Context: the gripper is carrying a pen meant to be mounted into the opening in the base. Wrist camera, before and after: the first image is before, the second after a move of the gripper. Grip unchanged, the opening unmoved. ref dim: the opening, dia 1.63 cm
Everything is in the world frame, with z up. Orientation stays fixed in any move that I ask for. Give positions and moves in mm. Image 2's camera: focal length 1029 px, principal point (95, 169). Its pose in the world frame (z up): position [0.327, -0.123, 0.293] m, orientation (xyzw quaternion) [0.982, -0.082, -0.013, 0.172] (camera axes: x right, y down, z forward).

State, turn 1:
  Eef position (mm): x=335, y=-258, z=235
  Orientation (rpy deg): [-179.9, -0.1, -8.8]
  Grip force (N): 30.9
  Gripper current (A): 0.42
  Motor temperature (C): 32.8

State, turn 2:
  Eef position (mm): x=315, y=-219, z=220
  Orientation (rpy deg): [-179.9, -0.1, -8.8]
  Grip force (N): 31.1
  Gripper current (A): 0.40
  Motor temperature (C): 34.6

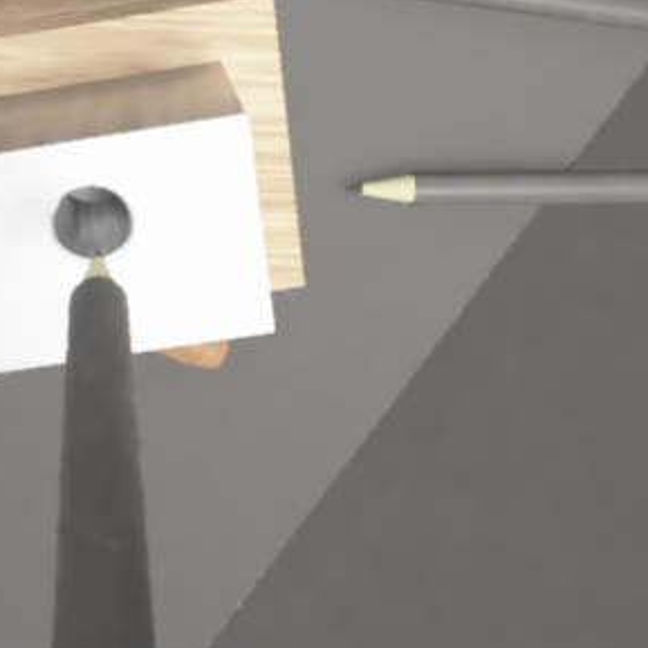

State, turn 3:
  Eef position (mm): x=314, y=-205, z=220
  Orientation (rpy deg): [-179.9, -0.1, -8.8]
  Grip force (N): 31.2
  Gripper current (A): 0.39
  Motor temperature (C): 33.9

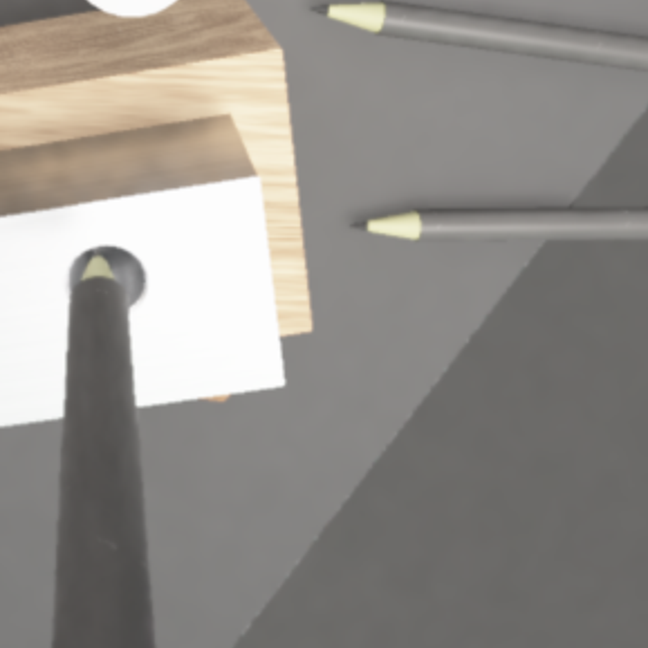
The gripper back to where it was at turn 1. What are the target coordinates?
x=335, y=-258, z=235
